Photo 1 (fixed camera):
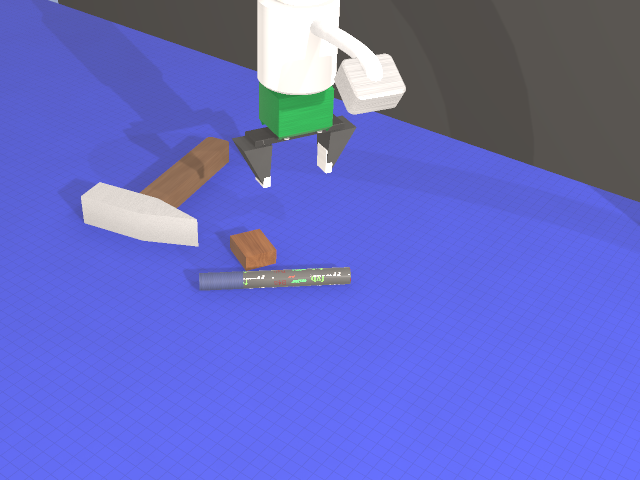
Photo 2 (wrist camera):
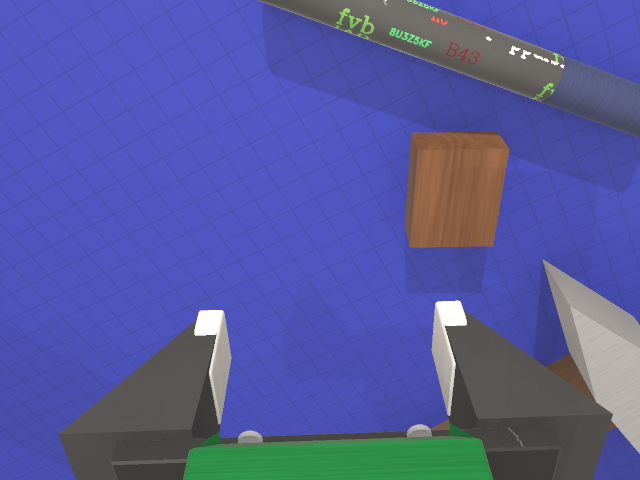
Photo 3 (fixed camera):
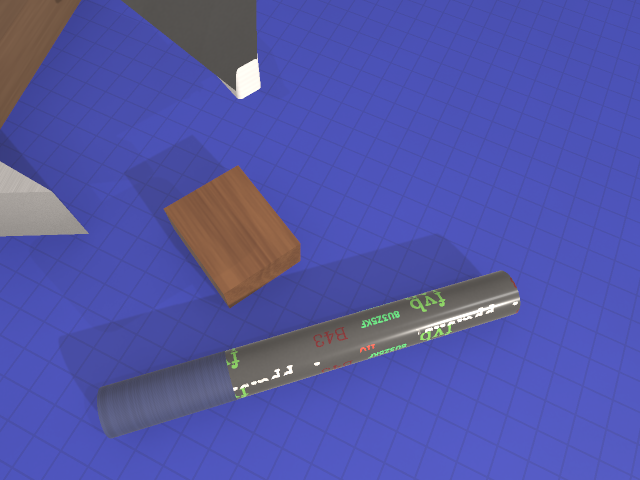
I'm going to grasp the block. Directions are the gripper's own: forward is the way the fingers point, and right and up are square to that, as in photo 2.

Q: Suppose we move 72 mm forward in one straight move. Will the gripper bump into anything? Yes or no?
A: Yes

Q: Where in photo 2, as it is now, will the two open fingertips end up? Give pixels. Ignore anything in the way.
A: (250, 212) and (401, 206)

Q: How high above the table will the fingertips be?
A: 3 mm
